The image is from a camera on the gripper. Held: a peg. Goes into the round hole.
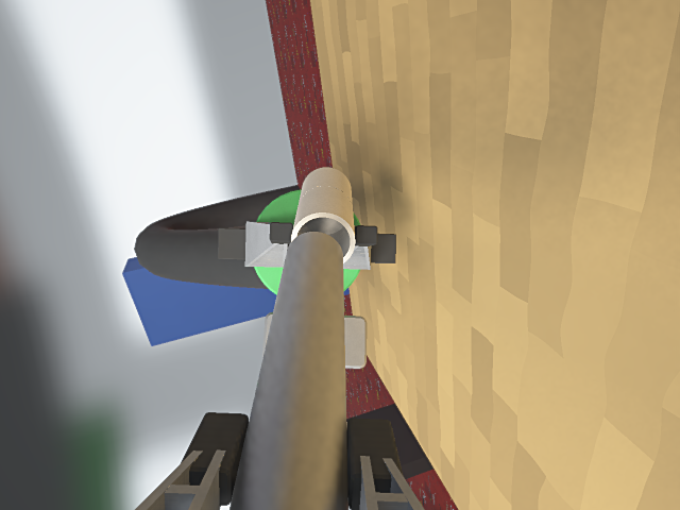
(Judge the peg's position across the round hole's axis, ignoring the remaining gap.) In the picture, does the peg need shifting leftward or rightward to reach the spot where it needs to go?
It needs shifting rightward.
